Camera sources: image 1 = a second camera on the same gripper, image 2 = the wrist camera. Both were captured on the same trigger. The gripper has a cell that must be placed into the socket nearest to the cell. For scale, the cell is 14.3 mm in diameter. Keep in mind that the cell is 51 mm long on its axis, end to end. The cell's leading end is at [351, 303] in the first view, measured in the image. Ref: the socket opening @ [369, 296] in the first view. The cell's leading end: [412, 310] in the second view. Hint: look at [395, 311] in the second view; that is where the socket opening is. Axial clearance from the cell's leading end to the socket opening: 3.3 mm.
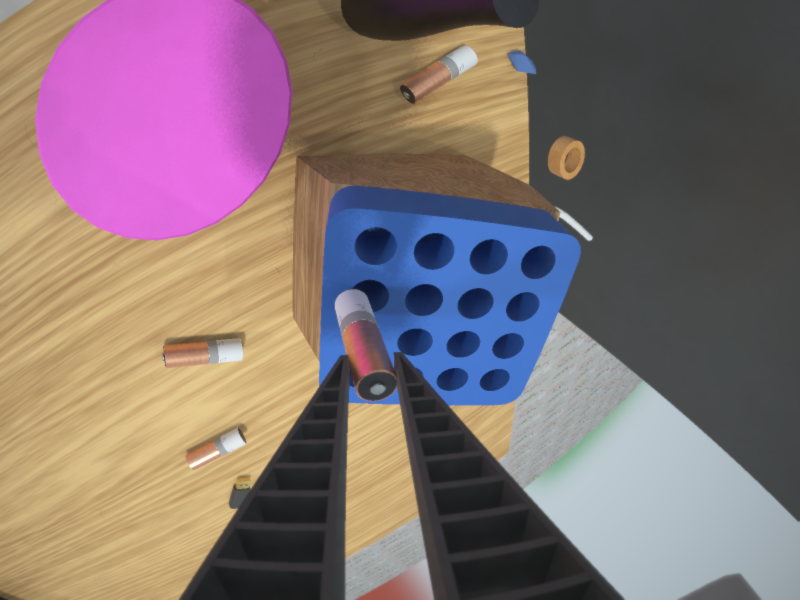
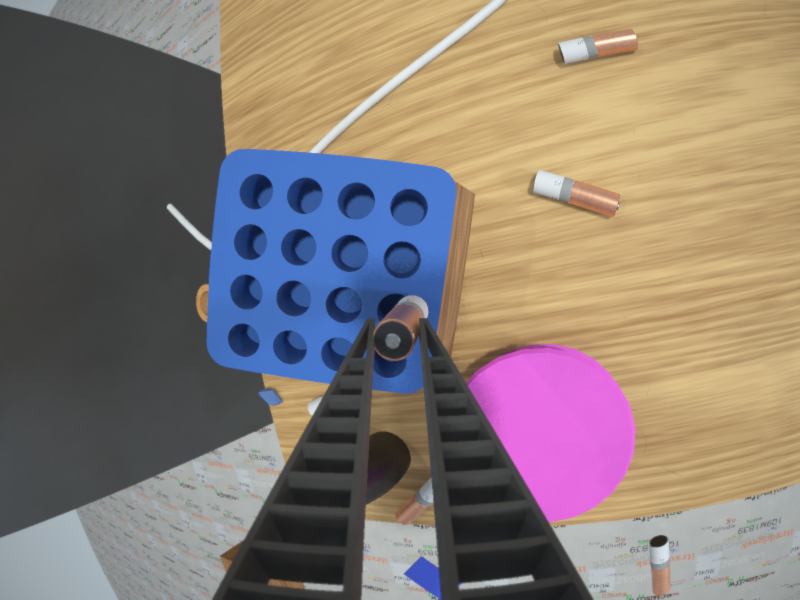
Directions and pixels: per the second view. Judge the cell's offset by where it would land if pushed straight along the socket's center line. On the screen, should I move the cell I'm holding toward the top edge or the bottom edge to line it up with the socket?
bottom

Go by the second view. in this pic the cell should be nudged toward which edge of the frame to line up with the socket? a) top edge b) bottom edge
b

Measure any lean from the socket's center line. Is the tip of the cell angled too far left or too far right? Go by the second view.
Too far right

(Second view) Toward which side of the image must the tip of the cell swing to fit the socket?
Left

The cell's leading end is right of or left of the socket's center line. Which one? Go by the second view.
right

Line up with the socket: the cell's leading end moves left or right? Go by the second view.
left

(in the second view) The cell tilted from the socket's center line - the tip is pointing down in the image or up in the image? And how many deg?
1 degree up

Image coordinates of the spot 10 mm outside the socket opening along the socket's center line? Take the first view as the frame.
[370, 310]

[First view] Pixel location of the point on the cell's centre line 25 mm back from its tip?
[362, 340]

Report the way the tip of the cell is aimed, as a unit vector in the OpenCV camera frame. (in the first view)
[-0.25, -0.53, 0.81]

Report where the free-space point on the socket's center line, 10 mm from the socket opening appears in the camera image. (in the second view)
[395, 315]

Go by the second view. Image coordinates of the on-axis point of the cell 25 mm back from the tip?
[404, 323]

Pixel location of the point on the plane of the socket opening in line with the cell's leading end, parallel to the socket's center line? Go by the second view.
[412, 309]

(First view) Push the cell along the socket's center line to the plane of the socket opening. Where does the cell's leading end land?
[351, 299]
